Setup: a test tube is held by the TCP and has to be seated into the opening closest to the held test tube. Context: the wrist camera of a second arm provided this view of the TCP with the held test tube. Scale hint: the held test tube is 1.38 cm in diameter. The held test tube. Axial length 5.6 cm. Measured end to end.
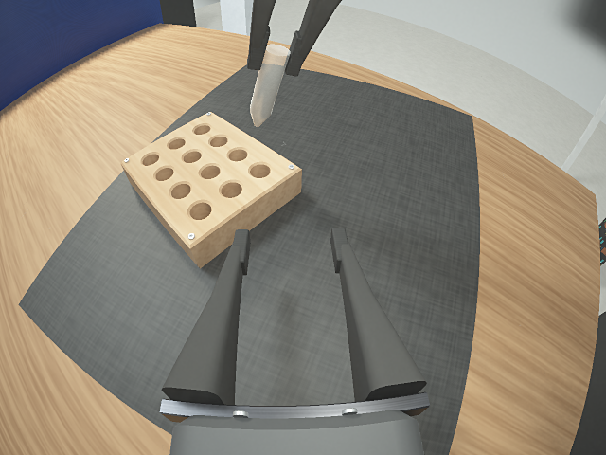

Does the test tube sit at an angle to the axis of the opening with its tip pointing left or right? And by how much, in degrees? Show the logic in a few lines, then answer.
Tip at [256, 125]
50 mm back along its center line: [275, 58]
If it were straight, that would be at [251, 53]
The difference has a component of 22.7 px right
At about 1.84 px/mm, that's 22.7 / 1.84 = 12.3 mm
Its top leans asin(12.3 / 50) = 14° that way, so its tip points left
Answer: Left, 14°

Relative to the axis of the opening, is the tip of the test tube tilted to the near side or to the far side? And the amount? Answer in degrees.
Far side, 8°

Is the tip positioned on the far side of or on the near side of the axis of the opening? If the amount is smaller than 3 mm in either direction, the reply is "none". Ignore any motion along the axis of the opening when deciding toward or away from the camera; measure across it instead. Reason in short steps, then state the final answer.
Tip at [256, 125], opening at [260, 169]
Gap along the axis ≈ 38.3 mm
Pushed straight in, it lands at [260, 168]
Its miss has a component of 0.9 px to the far side
Scale that way ≈ 0.91 px/mm
Offset = 0.9 / 0.91 = 1.0 mm
Answer: none

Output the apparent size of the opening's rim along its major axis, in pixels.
21 px

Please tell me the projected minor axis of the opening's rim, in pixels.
14 px

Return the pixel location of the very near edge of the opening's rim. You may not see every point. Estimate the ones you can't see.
[260, 176]

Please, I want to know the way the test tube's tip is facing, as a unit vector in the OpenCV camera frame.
[-0.29, 0.49, 0.82]

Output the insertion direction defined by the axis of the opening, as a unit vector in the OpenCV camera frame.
[-0.03, 0.59, 0.81]

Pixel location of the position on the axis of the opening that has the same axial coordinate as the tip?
[256, 126]

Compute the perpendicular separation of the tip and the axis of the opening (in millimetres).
1.1 mm
